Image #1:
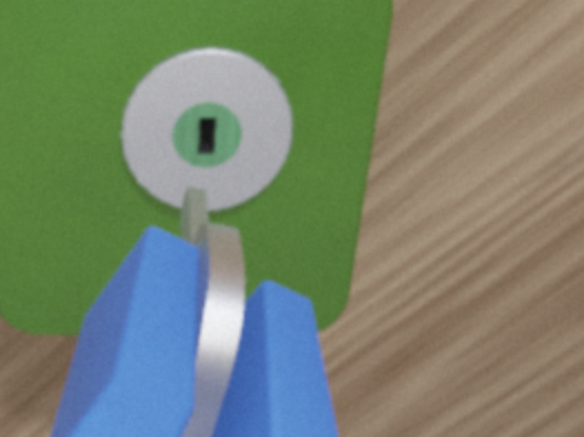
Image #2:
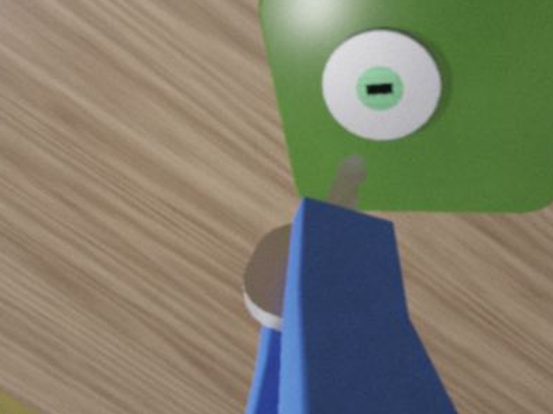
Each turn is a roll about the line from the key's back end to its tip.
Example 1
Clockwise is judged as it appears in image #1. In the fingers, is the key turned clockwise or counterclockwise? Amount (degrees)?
counterclockwise, 17.1°
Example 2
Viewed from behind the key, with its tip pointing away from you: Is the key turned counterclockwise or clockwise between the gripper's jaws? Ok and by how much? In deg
counterclockwise, 17.1°
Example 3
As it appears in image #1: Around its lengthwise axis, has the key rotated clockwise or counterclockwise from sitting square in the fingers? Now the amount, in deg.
counterclockwise, 17.1°
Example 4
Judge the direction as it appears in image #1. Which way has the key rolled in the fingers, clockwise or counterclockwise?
counterclockwise
